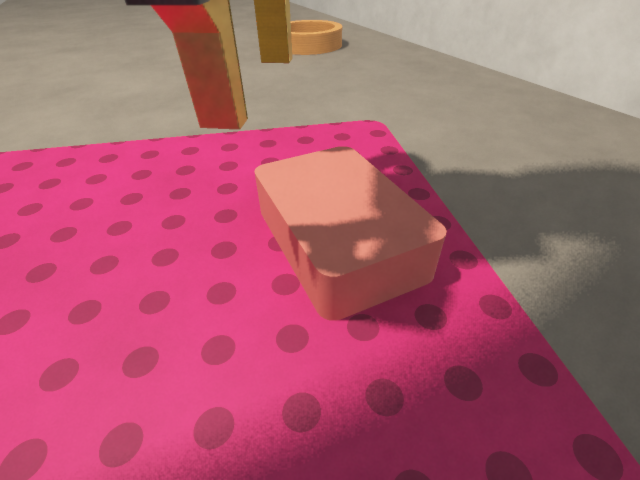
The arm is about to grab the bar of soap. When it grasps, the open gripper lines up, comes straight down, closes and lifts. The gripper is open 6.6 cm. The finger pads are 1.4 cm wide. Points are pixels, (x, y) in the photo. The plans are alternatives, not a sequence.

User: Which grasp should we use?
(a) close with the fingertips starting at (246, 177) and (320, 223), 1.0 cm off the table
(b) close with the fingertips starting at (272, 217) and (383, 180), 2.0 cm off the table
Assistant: (b)
